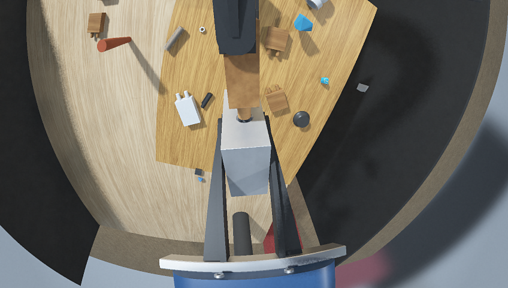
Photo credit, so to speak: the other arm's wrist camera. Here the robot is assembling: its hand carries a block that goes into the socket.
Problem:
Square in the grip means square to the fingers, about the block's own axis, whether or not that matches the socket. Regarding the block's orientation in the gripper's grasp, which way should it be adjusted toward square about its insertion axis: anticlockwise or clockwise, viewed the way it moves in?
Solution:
Clockwise

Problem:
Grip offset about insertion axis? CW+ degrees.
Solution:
-8°
